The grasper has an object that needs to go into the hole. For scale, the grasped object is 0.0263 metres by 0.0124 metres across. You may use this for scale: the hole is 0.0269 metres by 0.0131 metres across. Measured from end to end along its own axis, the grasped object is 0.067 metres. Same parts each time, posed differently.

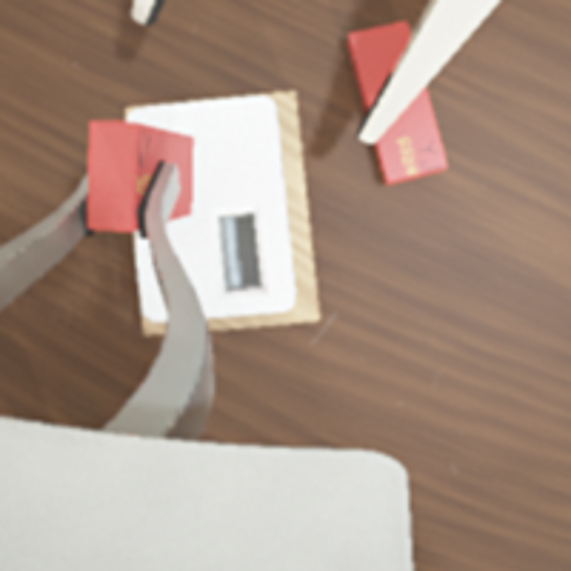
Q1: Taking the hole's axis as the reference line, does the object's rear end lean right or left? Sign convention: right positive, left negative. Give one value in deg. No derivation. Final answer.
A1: -4
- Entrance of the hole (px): [238, 251]
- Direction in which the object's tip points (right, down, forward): [0.00, 0.08, 1.00]

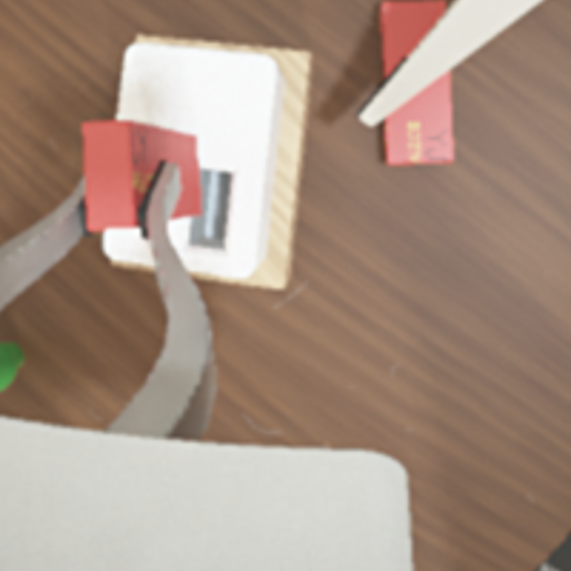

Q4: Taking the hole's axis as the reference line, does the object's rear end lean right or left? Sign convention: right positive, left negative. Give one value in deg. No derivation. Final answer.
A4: -3
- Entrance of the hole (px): [208, 209]
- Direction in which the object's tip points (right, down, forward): [0.04, 0.09, 1.00]

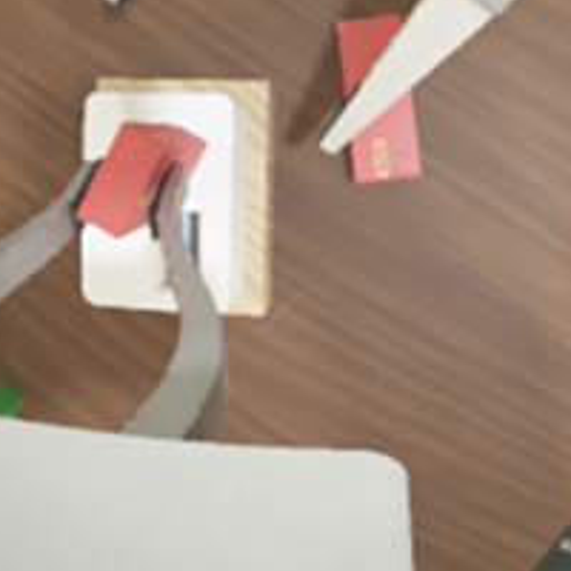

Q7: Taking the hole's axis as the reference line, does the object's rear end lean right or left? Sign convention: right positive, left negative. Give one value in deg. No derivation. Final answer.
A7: 1
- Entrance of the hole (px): [180, 248]
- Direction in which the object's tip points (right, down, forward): [-0.03, 0.02, 1.00]

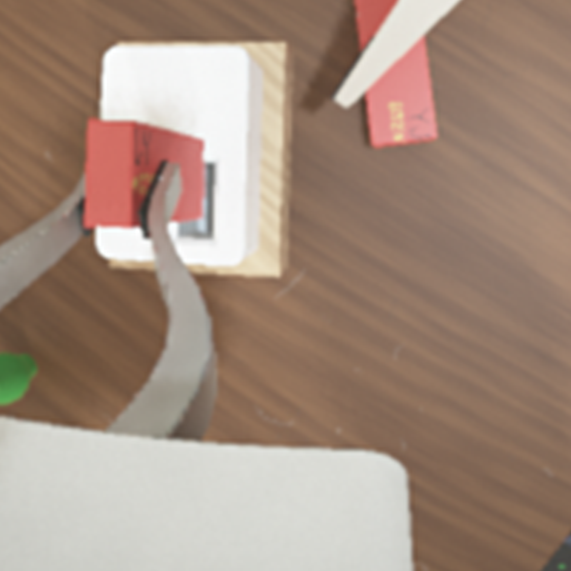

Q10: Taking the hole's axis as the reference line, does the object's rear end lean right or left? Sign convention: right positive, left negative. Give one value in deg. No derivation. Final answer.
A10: -2
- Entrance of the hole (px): [194, 200]
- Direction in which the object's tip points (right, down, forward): [0.06, 0.10, 0.99]

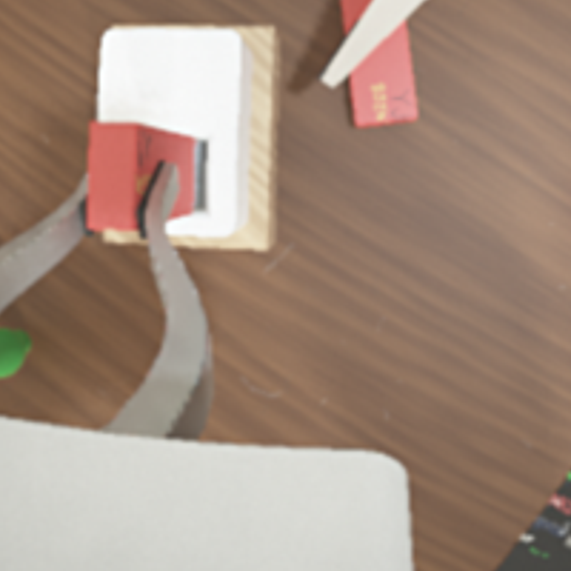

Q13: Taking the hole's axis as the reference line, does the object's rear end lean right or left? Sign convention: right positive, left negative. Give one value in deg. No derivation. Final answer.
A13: 0
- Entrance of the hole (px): [188, 174]
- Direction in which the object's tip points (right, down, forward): [0.00, 0.08, 1.00]

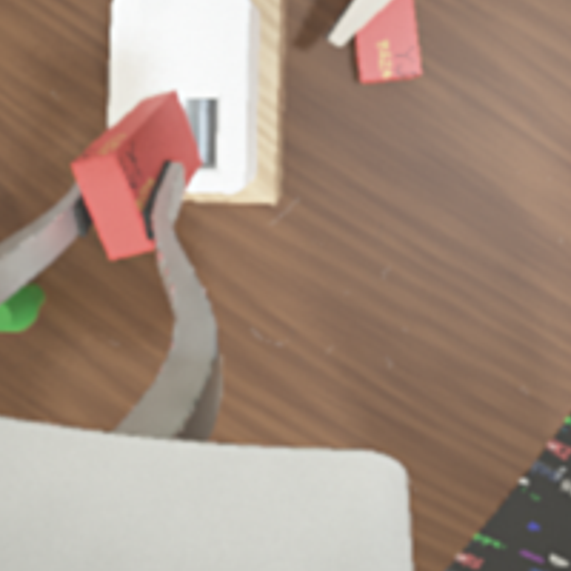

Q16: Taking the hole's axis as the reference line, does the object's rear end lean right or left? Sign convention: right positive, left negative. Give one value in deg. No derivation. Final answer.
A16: 0
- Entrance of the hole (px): [199, 133]
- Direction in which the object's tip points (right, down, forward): [-0.01, -0.26, 0.97]
